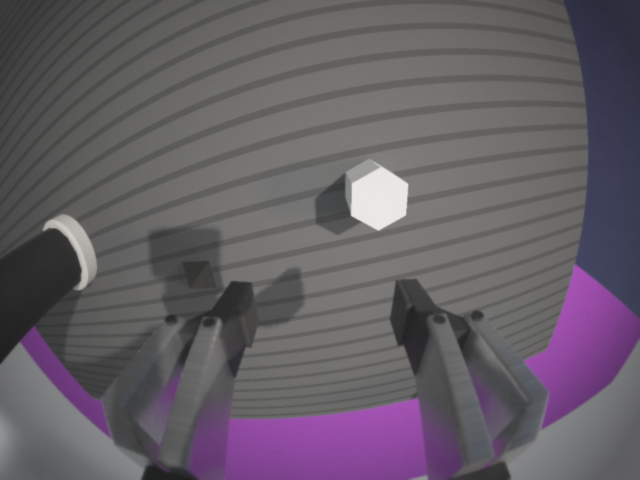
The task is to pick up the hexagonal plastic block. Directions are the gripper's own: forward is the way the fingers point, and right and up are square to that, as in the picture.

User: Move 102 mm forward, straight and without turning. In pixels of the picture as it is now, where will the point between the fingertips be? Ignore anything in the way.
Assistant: (323, 220)

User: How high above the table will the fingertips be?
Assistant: 3 mm

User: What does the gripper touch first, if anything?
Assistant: The hexagonal plastic block

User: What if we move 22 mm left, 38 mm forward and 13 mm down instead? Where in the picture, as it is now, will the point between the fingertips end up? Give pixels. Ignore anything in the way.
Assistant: (285, 281)

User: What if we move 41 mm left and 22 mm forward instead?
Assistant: (243, 275)

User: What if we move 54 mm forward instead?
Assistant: (323, 248)

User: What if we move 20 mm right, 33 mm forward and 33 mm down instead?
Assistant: (357, 312)
